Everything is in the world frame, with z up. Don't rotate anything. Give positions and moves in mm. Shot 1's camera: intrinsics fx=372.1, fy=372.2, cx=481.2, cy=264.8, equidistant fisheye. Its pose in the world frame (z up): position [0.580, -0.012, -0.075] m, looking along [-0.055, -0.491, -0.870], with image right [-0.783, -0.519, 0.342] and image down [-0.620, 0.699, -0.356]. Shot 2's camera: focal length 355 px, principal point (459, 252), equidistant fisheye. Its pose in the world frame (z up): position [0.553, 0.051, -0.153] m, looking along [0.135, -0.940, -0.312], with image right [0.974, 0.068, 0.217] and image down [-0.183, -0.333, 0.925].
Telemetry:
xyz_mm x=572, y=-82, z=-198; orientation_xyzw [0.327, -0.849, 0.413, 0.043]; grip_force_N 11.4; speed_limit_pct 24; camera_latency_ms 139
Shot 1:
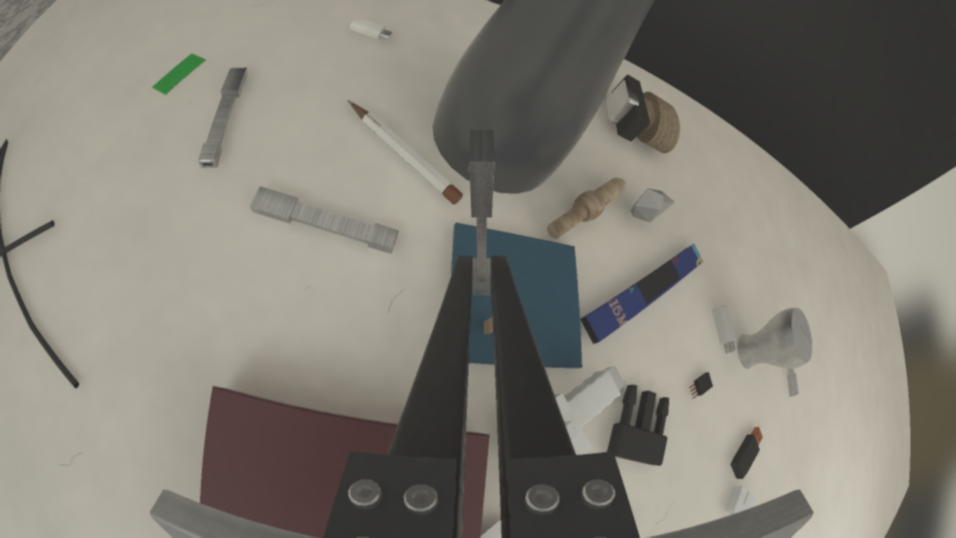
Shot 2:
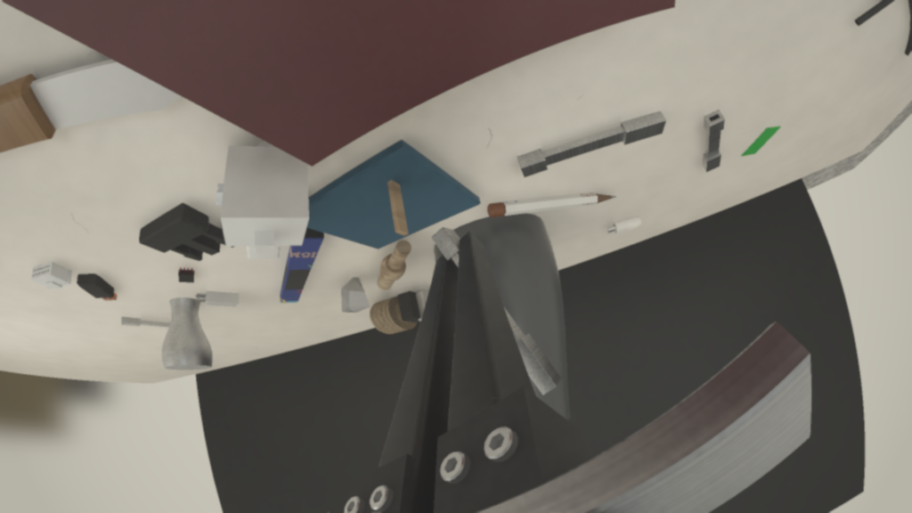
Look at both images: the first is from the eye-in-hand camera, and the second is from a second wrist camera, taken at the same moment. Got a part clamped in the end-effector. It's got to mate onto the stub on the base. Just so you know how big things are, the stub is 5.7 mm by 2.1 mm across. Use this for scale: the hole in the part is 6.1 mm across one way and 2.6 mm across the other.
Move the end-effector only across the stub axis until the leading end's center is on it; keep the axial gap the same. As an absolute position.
x=556, y=-78, z=-198
